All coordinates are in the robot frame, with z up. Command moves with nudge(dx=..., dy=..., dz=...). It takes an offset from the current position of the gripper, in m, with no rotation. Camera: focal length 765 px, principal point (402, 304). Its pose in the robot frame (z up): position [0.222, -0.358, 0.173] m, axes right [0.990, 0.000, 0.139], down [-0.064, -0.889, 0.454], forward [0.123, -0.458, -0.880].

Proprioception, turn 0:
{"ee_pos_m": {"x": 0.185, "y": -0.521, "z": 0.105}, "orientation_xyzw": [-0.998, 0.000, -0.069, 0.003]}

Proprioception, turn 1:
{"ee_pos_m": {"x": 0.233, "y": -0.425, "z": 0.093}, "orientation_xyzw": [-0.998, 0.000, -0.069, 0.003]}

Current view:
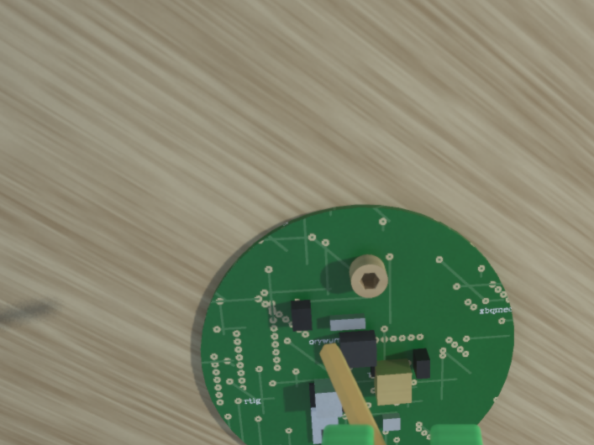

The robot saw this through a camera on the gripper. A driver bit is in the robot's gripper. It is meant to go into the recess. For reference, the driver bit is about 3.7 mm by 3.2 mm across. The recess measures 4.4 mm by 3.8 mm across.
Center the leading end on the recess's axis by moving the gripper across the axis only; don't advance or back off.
nudge(dx=0.011, dy=-0.006, dz=0.000)
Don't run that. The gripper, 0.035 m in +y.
nudge(dx=0.000, dy=0.035, dz=0.000)
